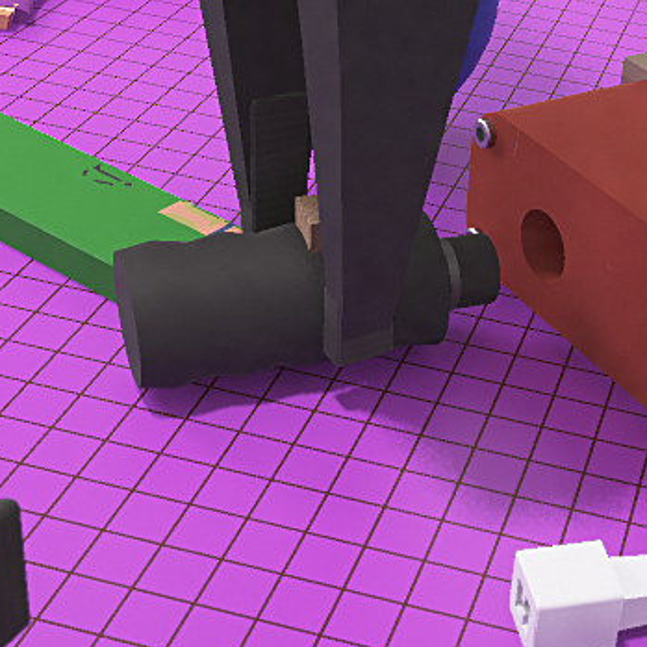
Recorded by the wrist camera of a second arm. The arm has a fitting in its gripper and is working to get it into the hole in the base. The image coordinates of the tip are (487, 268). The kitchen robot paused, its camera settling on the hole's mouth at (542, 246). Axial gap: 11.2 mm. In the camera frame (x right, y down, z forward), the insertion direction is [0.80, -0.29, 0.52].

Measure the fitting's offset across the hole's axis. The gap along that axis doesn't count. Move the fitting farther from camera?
No
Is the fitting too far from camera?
Yes
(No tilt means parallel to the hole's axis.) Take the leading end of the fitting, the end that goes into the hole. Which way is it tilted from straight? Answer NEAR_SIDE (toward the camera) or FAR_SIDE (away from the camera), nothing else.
NEAR_SIDE
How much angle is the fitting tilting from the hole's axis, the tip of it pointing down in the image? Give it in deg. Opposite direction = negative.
+7
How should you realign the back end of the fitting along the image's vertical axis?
Tilt it down
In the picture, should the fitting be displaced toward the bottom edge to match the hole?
No
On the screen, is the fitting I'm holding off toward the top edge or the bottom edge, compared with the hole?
bottom
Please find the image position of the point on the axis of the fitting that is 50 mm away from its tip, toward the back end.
(235, 304)
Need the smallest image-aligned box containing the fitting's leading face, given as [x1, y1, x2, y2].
[474, 234, 500, 301]
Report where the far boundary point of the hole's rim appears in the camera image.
(523, 251)
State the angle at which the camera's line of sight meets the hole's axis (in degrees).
57 deg
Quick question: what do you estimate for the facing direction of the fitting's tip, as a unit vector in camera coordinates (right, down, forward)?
[0.91, -0.17, 0.39]
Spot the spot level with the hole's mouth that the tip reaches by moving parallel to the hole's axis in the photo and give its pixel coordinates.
(533, 254)
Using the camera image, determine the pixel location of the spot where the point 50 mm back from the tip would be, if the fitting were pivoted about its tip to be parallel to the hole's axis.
(255, 335)
